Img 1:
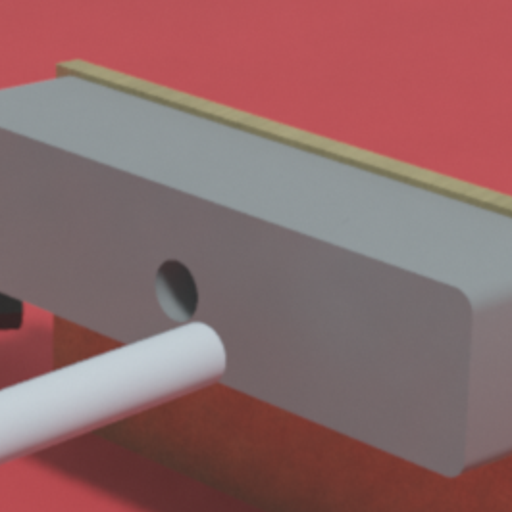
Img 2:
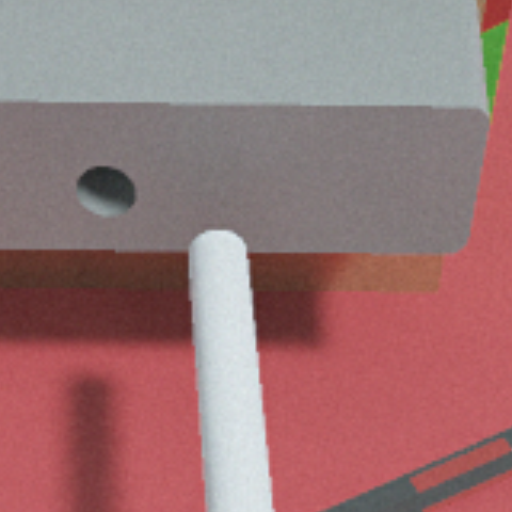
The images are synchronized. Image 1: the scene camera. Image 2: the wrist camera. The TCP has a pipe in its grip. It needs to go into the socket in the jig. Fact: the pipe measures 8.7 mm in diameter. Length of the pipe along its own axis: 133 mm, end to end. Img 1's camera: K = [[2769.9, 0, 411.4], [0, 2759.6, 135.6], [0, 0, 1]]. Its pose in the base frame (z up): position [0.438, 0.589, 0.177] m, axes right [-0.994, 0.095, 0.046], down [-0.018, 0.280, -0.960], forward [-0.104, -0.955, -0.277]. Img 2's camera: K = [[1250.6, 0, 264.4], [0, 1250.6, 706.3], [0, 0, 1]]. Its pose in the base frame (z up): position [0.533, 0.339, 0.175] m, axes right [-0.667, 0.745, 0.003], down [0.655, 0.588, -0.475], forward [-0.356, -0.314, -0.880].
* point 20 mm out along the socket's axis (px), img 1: (67, 321)
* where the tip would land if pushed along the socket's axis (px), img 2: (219, 204)

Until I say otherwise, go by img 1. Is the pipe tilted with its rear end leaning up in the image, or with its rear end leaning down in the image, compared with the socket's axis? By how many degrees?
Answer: down, 2°
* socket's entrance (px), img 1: (176, 290)

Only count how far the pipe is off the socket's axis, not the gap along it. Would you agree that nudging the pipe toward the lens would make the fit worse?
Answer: Yes

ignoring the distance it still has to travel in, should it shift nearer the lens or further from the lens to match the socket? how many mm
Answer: further from the lens, 14.5 mm
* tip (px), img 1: (201, 354)

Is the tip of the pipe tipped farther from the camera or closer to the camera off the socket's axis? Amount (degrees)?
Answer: farther, 5°
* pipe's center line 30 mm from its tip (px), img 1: (42, 412)
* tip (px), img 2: (217, 253)
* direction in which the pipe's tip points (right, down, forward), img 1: [0.62, -0.19, 0.76]
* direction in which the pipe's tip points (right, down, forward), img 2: [-0.08, -0.88, 0.47]
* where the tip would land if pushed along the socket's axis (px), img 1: (258, 336)
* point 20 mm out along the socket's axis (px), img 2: (96, 286)
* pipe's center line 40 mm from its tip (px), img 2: (235, 464)
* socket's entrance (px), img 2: (106, 191)
